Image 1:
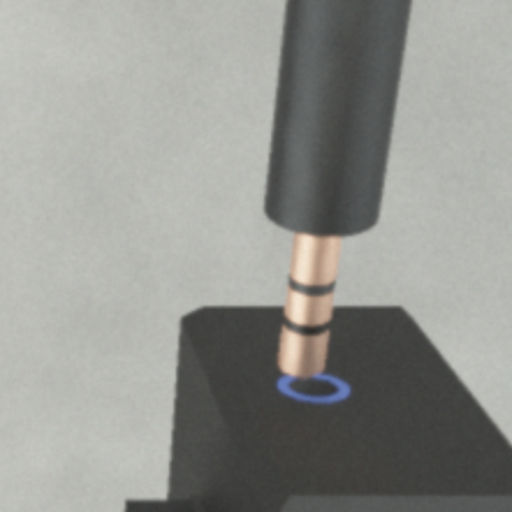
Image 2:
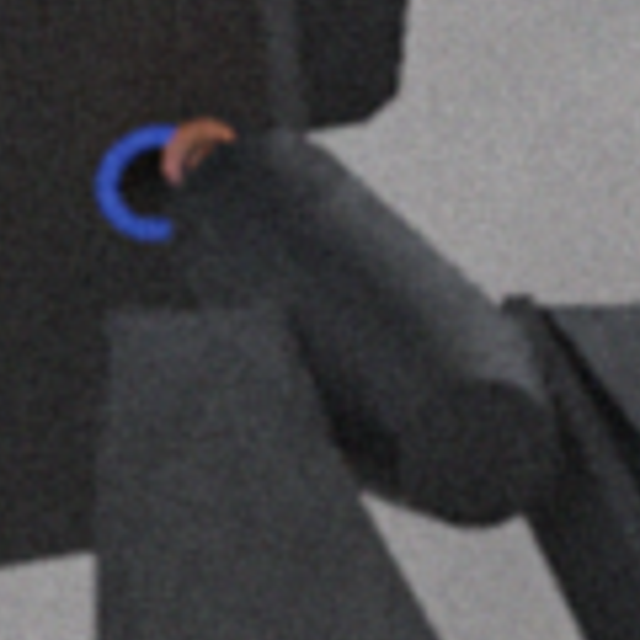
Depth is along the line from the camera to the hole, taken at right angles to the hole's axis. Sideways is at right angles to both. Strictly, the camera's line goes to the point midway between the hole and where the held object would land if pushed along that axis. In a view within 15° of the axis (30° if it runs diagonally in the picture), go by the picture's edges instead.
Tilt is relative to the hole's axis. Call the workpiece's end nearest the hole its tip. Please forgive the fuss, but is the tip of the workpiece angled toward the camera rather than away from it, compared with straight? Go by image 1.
No
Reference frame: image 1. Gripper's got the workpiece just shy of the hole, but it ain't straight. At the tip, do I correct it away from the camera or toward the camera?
Toward
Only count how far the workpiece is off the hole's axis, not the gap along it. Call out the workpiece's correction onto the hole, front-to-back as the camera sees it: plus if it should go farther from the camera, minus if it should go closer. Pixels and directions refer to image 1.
+3 mm
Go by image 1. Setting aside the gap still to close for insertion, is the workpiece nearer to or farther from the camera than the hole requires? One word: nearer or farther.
nearer
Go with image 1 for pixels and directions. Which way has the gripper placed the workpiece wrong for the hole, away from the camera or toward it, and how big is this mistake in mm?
Toward the camera, 3 mm.
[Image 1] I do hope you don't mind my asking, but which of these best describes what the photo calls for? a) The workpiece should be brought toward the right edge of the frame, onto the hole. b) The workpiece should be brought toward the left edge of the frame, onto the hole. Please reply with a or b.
a
